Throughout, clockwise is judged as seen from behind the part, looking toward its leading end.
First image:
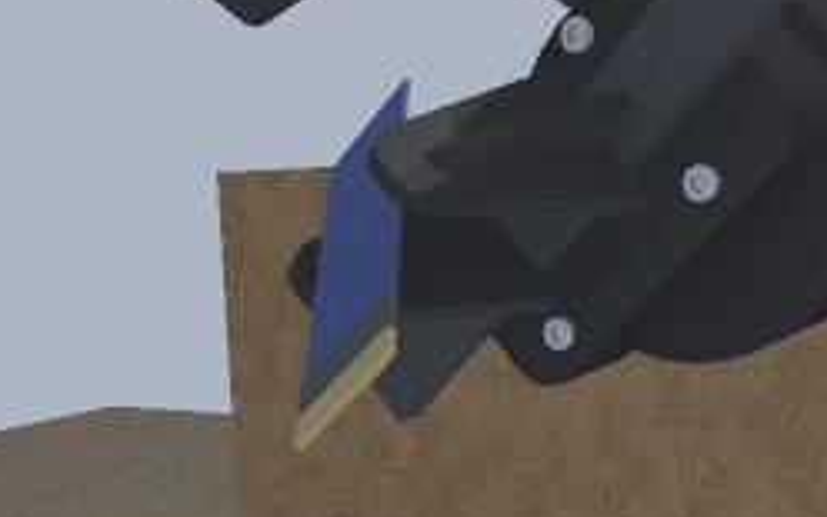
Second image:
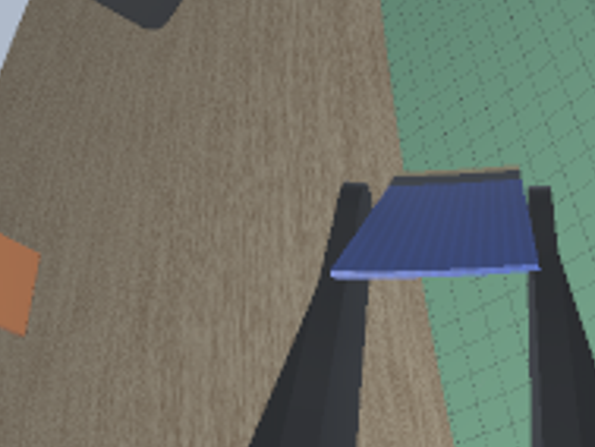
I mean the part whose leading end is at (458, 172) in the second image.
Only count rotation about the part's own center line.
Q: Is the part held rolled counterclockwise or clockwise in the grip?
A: Counterclockwise
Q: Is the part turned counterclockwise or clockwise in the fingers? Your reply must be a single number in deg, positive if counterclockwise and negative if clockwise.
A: +4
